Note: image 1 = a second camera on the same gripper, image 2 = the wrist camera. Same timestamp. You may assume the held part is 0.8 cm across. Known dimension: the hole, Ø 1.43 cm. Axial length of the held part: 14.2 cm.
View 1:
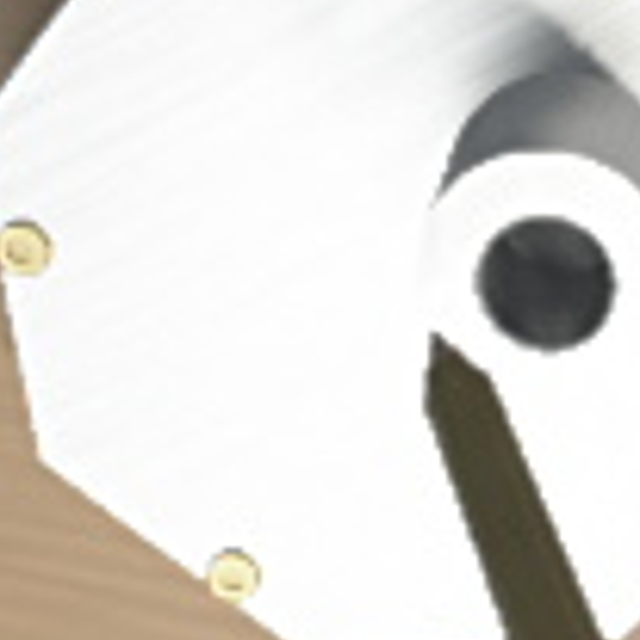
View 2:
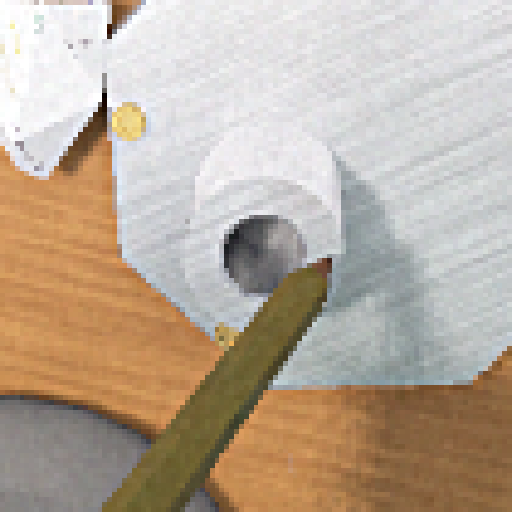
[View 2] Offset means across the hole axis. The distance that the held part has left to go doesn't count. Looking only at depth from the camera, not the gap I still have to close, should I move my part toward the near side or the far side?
Toward the far side.
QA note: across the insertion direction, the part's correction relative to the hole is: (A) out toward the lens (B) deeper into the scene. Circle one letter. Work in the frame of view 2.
B
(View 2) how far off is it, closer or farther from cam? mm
closer, 3 mm
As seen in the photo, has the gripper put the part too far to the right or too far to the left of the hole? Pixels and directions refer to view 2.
It has put it too far to the right.
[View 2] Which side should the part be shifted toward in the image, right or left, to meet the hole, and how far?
Left, 12 mm
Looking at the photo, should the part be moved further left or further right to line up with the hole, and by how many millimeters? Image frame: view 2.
Further left, 12 mm
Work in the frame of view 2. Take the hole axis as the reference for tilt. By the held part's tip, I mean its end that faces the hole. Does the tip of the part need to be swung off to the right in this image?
No.
